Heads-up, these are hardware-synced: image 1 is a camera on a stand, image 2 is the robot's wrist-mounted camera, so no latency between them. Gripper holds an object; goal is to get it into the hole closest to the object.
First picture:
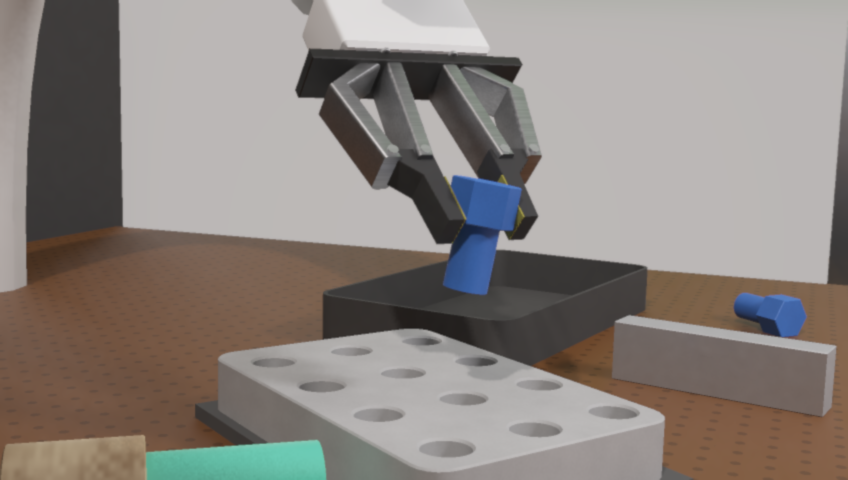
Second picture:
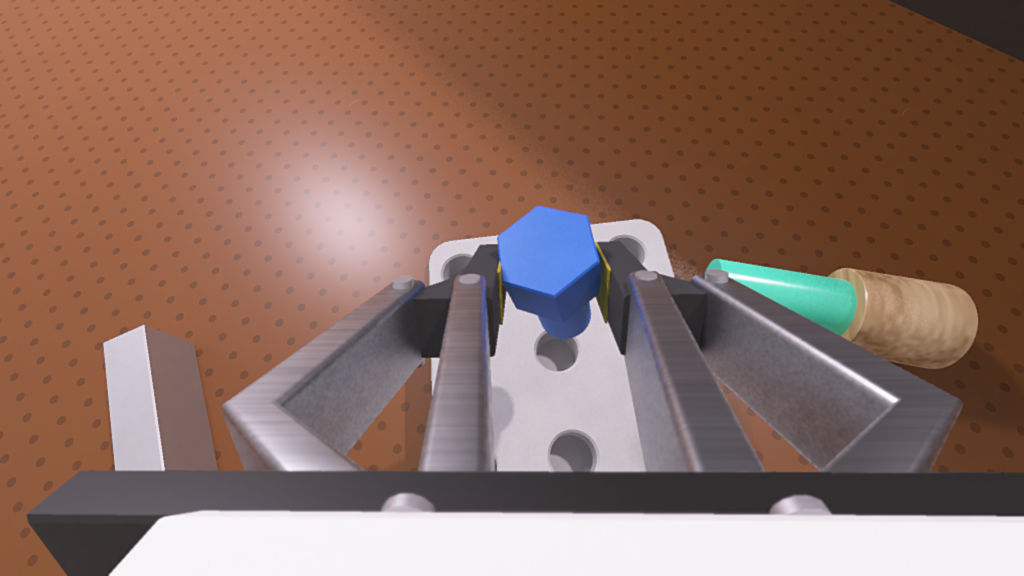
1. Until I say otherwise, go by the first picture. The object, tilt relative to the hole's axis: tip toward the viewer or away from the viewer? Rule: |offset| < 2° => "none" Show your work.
If it were straight, the object would be seen about 79° from end-on
It's seen about 82° from end-on
Its upper end leans 82 - 79 = 3° away from the viewer, so its tip points toward the viewer
Answer: toward

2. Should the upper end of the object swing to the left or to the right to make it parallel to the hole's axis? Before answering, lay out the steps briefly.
Tip at (464, 288)
30 mm back along its center line: (479, 217)
If it were straight, that would be at (467, 216)
The difference has a component of 12.9 px to the right
At about 2.47 px/mm, that's 12.9 / 2.47 = 5.2 mm
Its upper end leans asin(5.2 / 30) = 10° that way, so its tip points to the left
Answer: left
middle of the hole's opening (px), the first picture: (462, 397)
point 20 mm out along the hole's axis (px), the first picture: (464, 350)
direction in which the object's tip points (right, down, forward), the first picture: [-0.20, 0.98, 0.10]
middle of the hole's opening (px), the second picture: (557, 349)
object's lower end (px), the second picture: (565, 314)
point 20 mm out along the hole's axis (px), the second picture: (559, 336)
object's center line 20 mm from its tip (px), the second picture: (557, 289)
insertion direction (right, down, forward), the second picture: [0.05, 0.41, 0.91]
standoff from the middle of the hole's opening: 46.1 mm
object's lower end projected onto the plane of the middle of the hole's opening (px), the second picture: (558, 349)
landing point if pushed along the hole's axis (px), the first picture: (461, 397)

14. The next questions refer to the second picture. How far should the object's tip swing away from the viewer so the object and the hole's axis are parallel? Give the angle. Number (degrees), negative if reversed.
0
